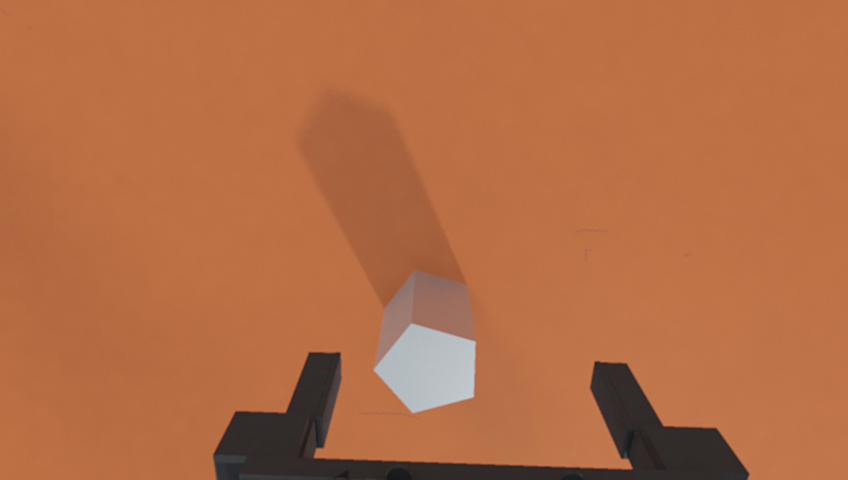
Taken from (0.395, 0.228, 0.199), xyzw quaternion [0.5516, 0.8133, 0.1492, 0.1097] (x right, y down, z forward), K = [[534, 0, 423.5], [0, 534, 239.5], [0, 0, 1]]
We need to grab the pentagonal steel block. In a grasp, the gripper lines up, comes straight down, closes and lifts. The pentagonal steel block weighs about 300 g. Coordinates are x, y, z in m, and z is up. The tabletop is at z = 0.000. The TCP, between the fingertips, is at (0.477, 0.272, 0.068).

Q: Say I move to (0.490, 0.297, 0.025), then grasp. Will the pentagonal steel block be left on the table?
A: Yes.

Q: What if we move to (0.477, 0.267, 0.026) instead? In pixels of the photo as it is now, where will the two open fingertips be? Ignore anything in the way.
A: (347, 294) and (548, 302)

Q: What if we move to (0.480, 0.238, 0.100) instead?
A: (173, 410) and (492, 421)

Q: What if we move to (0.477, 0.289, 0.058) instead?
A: (399, 364) and (632, 373)

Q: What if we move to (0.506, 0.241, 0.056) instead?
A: (229, 384) and (454, 392)

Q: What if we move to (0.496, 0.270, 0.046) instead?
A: (330, 369) and (543, 377)

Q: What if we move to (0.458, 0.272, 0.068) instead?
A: (362, 312) and (623, 321)
